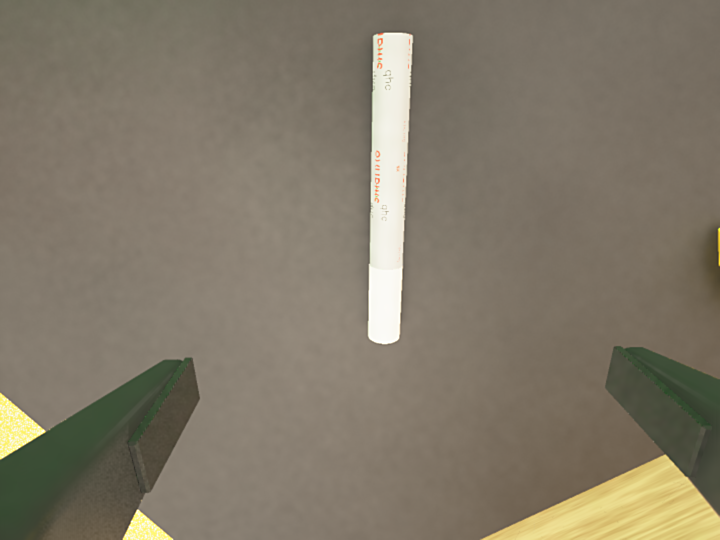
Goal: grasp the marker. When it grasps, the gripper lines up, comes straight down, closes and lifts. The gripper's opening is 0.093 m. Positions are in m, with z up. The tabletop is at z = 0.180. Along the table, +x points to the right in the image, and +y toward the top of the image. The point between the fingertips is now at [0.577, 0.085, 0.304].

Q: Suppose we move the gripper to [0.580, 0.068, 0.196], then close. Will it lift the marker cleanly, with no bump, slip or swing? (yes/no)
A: no

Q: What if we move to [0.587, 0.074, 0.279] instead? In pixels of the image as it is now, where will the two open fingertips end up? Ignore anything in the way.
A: [267, 358] and [585, 349]

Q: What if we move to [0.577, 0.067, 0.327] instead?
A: [167, 534] and [657, 520]

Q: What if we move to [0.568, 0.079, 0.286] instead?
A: [188, 359] and [533, 349]
